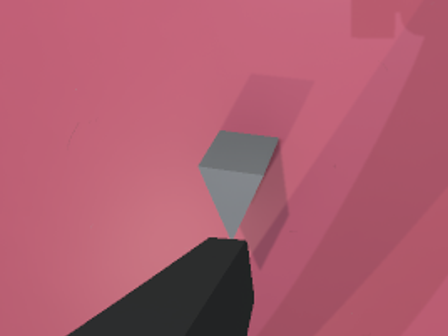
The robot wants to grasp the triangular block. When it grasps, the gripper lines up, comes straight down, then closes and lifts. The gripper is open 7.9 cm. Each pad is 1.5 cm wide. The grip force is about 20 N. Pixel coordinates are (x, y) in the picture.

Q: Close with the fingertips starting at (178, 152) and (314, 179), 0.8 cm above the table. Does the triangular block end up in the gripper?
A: Yes.
